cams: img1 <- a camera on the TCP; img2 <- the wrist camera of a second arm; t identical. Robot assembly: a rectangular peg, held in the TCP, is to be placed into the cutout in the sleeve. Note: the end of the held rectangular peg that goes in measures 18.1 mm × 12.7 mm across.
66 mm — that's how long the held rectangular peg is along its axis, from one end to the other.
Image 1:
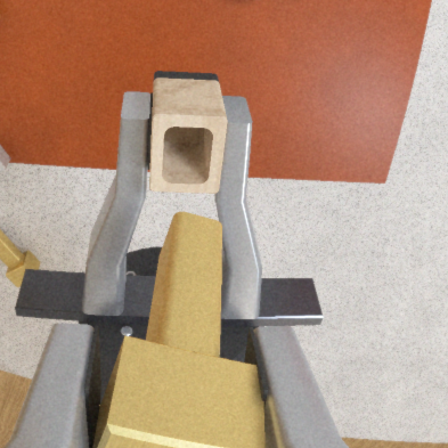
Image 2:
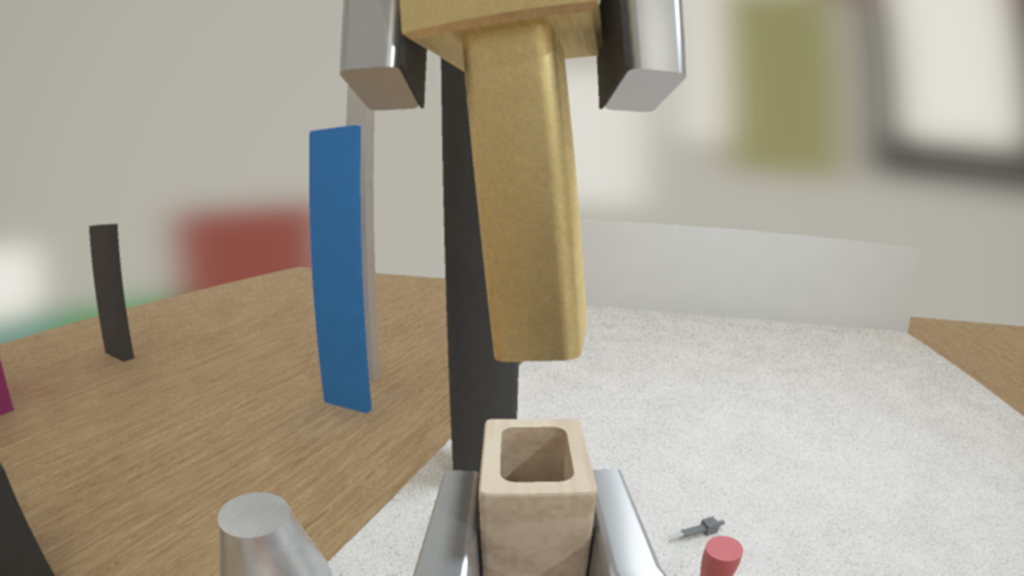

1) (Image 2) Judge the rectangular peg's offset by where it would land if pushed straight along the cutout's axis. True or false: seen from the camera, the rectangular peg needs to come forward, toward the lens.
False
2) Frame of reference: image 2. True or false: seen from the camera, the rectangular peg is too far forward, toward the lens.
True
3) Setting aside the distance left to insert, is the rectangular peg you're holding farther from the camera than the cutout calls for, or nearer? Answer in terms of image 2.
Nearer
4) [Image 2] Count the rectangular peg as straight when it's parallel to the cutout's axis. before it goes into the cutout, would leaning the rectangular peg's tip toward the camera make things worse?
yes
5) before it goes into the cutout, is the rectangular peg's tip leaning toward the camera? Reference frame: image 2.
yes
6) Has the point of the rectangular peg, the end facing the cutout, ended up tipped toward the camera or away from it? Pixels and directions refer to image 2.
Toward the camera
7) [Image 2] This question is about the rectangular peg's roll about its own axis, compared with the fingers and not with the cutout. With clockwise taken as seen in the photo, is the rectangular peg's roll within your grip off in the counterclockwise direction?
No
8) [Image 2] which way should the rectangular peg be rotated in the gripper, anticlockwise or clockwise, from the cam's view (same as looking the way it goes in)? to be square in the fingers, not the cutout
anticlockwise
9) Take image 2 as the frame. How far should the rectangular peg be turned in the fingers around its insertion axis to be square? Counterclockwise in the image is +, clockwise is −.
13°
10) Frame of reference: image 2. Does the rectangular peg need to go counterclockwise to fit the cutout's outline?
Yes
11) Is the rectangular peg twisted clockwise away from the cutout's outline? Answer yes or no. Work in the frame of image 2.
Yes
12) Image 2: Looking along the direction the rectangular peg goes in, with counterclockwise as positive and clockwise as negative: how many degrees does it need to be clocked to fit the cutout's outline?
12°
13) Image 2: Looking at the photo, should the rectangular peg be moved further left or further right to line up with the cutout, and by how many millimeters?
Further left, 1.0 mm
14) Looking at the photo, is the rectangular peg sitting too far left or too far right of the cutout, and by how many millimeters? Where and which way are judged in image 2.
Too far right, 1.0 mm
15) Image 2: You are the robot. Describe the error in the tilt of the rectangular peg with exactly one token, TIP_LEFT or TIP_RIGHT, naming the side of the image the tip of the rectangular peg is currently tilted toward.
TIP_RIGHT
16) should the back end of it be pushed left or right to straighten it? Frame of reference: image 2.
right
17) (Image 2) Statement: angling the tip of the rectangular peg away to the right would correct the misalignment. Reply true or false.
false
